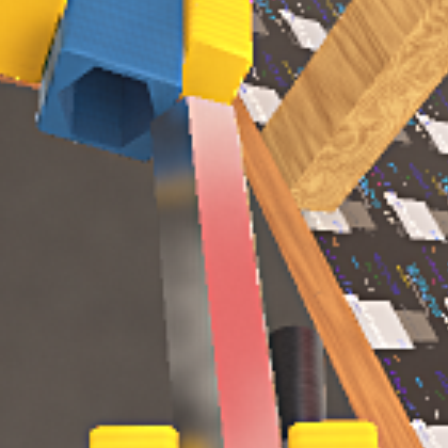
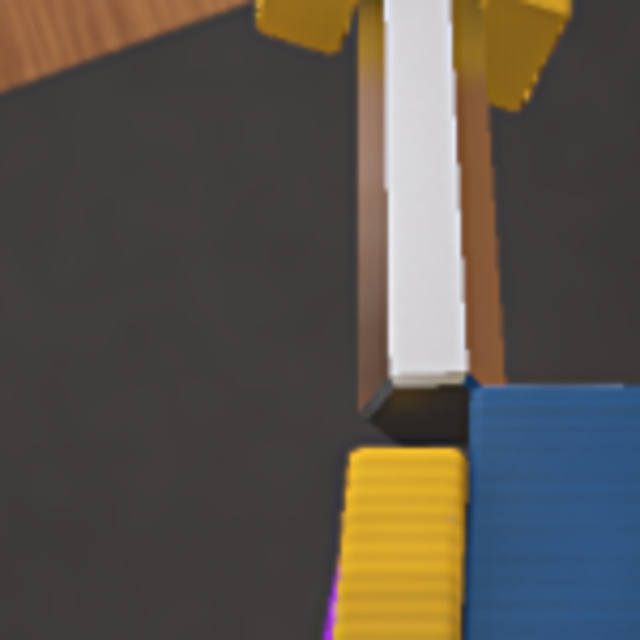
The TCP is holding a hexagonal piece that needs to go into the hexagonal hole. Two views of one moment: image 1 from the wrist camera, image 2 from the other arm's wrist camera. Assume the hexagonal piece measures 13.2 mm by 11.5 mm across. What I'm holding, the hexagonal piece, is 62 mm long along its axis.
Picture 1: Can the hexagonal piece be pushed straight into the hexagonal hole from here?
No. Swing the hexagonal piece's tail end 4 degrees left, pivoting on its tip. Move the hexagonal piece 12.0 mm left and 2.1 mm towards the camera. Then slide it straight in.
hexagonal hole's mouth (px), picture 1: [108, 109]
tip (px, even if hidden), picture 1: [195, 129]
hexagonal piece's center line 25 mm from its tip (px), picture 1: [211, 267]
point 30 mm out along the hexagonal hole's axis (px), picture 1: [97, 279]
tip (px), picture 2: [432, 417]
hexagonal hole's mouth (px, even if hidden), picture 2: [568, 432]
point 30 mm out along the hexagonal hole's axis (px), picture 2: [568, 184]
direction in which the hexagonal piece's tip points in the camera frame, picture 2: [0.07, 0.87, -0.49]
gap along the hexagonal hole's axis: 0.6 mm
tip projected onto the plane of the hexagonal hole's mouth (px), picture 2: [432, 422]
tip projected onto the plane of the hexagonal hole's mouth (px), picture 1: [195, 126]

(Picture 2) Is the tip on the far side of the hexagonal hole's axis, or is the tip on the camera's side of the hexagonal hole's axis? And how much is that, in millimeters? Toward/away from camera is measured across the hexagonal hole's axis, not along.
0.9 mm to the camera's side

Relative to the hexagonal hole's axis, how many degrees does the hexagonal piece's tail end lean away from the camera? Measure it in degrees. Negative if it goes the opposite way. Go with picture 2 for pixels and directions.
-1
